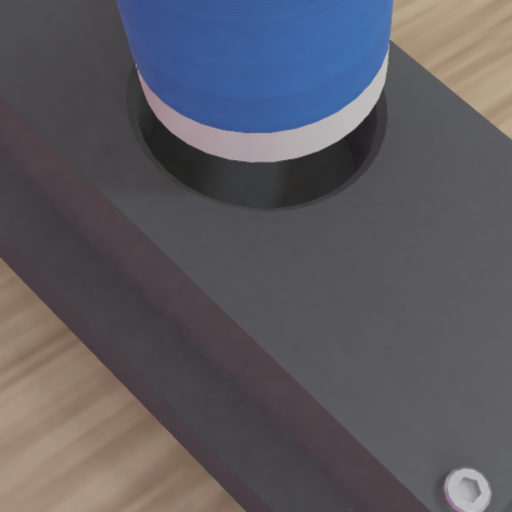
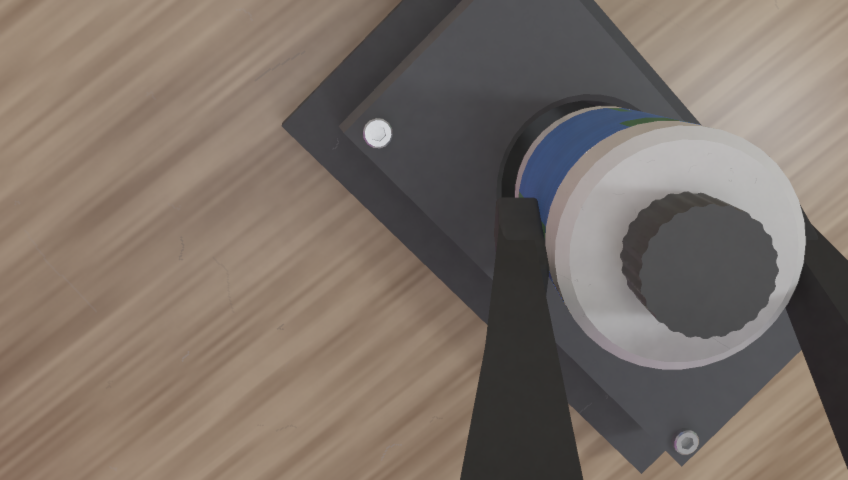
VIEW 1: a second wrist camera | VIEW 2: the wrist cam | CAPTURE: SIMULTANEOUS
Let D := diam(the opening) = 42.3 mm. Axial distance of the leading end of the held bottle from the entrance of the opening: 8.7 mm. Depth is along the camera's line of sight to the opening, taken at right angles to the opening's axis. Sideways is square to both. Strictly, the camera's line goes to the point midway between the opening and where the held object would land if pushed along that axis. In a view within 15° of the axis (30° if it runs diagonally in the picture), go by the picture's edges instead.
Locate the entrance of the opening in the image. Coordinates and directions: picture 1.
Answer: (259, 99)
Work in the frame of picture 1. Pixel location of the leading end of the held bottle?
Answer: (264, 66)
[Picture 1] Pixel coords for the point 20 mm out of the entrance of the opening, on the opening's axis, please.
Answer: (270, 19)
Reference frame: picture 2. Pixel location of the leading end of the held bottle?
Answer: (600, 192)
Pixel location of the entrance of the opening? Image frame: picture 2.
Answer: (586, 188)
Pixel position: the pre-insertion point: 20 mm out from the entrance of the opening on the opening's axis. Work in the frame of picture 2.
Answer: (617, 200)
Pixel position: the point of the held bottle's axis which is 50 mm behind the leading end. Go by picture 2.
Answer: (658, 235)
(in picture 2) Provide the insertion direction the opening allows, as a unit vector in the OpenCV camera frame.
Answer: [-0.15, -0.20, 0.97]
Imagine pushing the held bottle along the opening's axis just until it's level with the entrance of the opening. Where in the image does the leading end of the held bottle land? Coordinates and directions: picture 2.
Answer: (587, 187)
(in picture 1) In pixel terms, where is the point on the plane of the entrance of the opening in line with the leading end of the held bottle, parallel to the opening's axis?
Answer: (260, 99)
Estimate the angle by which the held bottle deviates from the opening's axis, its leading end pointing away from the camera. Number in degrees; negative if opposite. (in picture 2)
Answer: 7.7
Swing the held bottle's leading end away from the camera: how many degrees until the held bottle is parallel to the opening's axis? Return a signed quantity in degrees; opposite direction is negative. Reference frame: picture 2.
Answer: -7.7
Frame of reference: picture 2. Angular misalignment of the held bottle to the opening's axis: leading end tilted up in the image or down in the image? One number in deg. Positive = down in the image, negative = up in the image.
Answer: -3.7
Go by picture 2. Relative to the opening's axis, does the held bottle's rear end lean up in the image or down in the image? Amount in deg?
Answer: down, 3.7 degrees
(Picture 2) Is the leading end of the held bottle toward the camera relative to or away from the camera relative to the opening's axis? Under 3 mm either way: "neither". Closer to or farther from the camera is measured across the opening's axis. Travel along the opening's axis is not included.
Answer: neither
